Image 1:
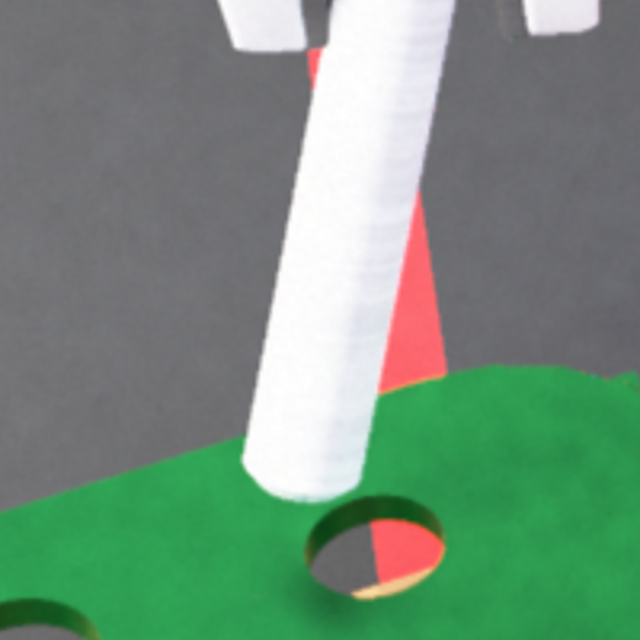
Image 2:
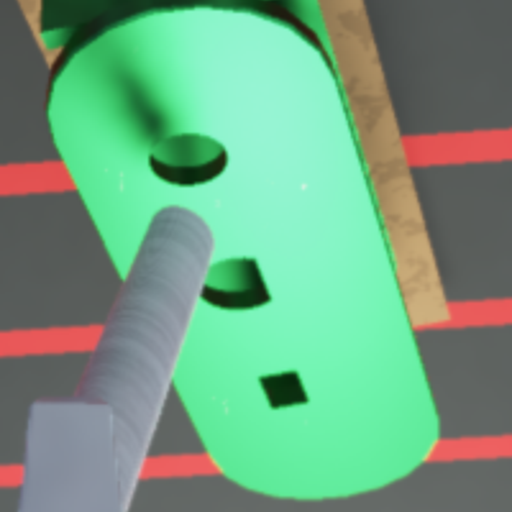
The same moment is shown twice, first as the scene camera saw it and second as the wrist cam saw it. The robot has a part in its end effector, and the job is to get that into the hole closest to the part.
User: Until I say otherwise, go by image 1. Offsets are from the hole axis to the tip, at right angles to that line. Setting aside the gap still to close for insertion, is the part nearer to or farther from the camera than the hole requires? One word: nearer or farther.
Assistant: farther
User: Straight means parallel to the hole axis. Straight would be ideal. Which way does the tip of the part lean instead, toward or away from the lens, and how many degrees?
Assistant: Toward the lens, 19.7°
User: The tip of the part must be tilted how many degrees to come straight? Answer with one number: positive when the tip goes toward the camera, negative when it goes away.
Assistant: -19.7°
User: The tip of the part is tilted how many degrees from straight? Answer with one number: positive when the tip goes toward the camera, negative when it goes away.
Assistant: +19.7°
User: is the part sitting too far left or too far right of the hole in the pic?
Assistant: too far left
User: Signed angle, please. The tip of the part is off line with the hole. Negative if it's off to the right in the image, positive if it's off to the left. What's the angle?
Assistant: 18.8°
